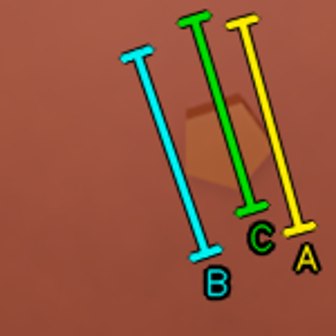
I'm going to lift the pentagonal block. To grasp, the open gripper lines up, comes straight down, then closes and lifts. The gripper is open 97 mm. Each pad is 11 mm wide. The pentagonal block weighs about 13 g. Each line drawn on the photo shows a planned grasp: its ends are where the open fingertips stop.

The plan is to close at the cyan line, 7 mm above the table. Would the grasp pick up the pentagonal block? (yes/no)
no
